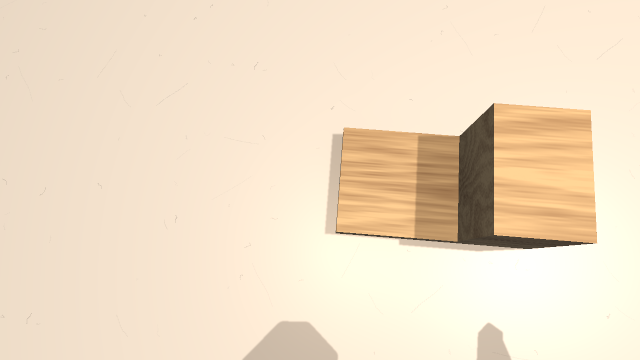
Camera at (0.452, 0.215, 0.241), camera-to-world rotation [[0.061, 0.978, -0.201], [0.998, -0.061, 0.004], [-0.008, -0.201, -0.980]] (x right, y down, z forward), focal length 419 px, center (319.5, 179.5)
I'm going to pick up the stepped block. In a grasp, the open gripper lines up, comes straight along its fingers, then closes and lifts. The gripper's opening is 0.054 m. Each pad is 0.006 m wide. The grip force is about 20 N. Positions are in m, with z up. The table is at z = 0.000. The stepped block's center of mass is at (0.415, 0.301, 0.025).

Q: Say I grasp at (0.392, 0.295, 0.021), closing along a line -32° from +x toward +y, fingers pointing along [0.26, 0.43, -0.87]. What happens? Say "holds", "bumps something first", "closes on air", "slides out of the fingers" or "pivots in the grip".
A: slides out of the fingers
